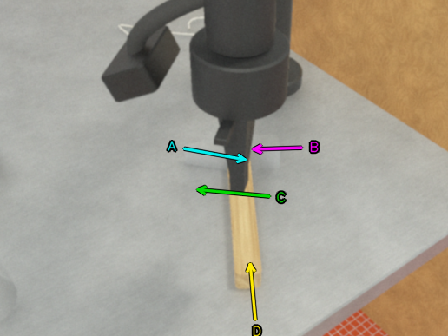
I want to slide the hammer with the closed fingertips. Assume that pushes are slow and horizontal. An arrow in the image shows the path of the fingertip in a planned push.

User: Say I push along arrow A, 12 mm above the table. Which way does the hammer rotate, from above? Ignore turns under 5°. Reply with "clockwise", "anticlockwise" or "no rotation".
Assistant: anticlockwise
